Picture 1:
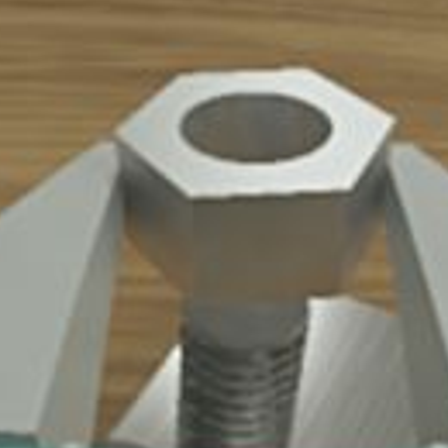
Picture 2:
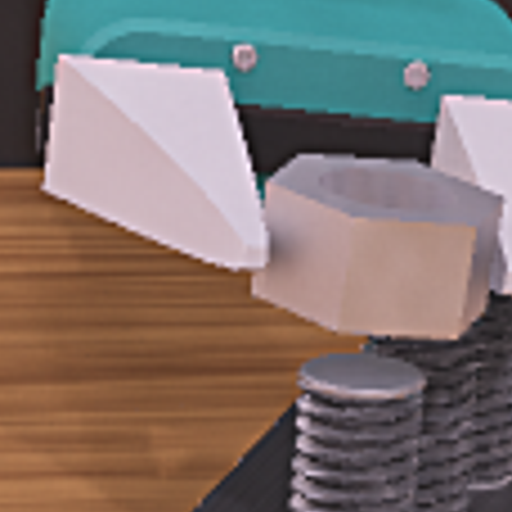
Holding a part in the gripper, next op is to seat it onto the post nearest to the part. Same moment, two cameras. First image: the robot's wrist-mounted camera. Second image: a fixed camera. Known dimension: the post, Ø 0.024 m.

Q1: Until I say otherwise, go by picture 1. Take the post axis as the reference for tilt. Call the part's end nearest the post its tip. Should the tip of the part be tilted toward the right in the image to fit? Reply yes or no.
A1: no

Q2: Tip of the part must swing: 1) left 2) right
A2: 1

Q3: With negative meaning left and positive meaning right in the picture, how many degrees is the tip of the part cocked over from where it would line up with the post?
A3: 5°

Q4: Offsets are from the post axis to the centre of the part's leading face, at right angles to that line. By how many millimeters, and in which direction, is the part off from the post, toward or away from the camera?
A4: 2.6 mm away from the camera

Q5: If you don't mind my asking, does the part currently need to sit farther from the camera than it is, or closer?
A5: closer
